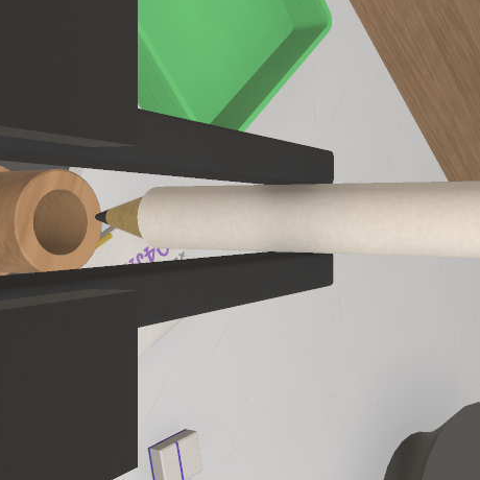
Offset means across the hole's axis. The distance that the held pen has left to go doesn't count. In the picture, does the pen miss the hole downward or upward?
It misses upward in the picture.

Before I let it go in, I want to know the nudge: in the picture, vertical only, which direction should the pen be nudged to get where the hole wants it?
Down

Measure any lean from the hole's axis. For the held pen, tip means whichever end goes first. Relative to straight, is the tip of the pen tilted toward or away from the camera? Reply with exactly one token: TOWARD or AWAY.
TOWARD

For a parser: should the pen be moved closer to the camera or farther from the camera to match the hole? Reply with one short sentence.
It should be moved closer to the camera.
